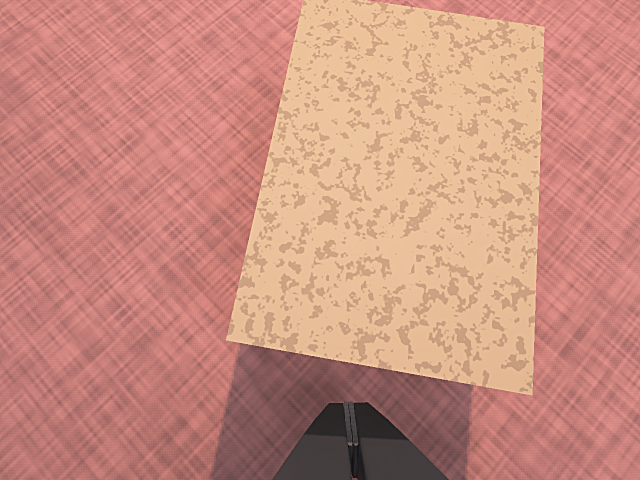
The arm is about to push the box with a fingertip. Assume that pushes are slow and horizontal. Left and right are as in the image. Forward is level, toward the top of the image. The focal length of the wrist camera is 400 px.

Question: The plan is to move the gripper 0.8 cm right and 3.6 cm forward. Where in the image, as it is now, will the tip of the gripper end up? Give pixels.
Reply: (368, 302)

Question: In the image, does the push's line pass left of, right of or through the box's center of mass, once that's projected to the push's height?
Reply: Through it

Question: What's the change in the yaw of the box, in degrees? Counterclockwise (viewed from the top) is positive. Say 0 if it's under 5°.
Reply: 0

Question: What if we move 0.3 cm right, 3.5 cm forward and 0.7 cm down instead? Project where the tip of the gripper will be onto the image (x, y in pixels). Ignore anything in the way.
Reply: (353, 308)

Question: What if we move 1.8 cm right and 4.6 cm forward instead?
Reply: (397, 273)

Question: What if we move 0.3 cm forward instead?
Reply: (347, 407)
